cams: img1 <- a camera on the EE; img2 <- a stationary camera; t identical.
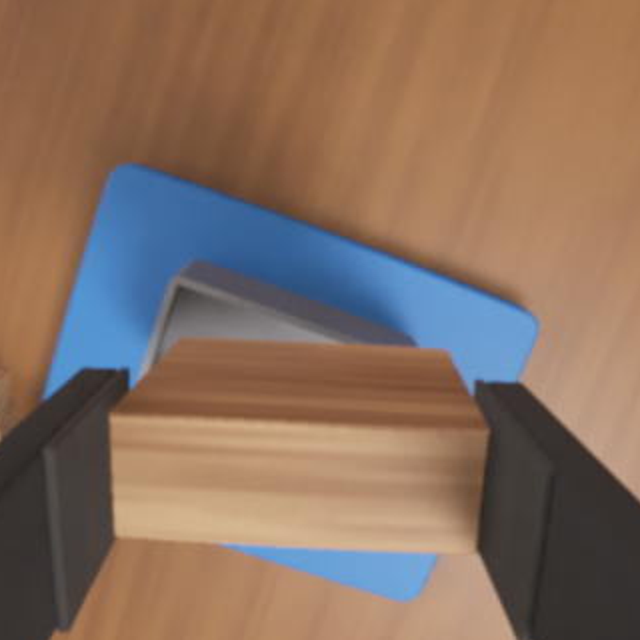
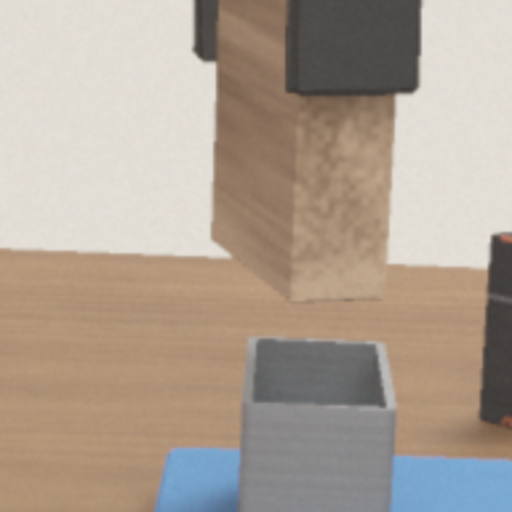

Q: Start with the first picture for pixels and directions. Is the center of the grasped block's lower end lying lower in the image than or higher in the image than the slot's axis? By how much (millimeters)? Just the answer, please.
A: higher, 4 mm
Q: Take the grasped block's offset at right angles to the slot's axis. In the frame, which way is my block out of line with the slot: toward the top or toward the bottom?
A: top
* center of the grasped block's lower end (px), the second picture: [294, 269]
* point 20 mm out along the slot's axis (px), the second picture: [322, 270]
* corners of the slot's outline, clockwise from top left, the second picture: [256, 338], [376, 343], [386, 407], [251, 401]
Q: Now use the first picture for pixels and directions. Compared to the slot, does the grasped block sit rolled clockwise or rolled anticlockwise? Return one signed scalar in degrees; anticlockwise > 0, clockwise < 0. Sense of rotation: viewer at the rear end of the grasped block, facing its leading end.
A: 18
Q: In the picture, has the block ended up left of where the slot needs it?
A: No
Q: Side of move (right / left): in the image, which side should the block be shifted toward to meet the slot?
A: Left
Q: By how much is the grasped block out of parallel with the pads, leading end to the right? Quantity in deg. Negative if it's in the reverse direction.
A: 3
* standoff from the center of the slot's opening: 19 mm
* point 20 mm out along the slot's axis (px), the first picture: [282, 406]
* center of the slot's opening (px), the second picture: [317, 370]
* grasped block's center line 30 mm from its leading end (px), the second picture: [300, 117]
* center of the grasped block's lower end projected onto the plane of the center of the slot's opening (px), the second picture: [289, 365]
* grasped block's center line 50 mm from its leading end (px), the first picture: [297, 475]
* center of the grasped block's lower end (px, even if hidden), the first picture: [312, 387]
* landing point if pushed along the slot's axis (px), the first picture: [311, 364]
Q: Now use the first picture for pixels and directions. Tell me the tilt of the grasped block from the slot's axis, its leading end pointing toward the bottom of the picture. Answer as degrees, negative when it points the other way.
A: 1
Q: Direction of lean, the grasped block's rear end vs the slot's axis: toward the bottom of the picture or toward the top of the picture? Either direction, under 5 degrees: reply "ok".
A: ok
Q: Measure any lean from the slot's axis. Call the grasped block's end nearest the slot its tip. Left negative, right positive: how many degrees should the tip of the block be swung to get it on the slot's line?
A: -3°
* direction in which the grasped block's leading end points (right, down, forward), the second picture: [-0.06, 0.96, 0.28]
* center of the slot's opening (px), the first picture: [284, 380]
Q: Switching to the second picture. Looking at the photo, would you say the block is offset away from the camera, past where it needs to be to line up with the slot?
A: Yes
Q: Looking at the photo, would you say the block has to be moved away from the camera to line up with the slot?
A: No
